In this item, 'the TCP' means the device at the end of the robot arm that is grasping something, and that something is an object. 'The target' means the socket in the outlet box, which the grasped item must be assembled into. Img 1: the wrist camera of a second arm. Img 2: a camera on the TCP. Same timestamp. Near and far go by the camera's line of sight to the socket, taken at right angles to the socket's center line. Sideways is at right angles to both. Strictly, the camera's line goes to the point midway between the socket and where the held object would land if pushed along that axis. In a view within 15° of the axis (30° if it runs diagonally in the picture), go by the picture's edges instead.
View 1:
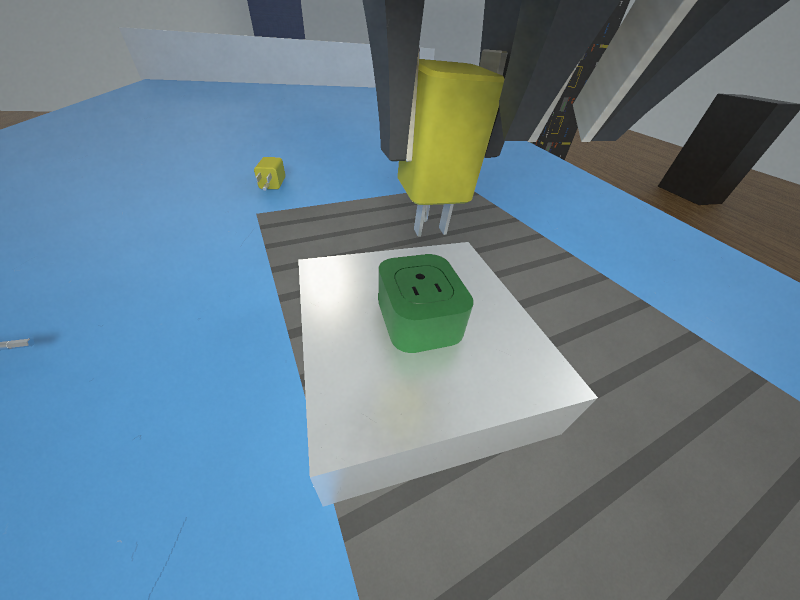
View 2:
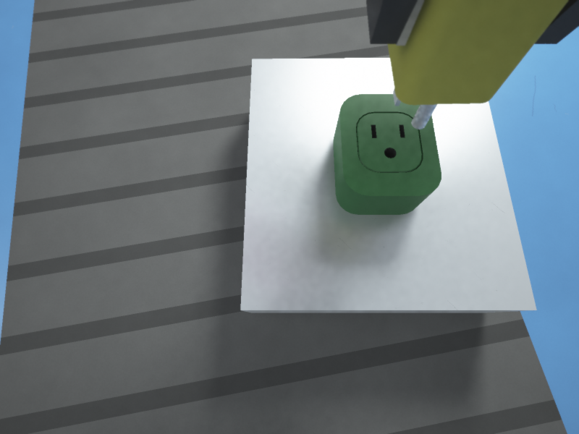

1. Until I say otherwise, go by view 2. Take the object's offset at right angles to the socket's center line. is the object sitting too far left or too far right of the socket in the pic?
too far right
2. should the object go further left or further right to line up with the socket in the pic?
further left
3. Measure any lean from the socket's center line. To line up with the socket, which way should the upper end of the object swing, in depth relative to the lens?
Toward the lens
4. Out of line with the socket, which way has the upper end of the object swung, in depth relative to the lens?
Away from the lens
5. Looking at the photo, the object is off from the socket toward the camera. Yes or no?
Yes
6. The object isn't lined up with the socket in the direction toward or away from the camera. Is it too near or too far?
Too near
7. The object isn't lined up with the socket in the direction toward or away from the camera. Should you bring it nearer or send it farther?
Farther
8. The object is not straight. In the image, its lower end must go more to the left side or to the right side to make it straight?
left
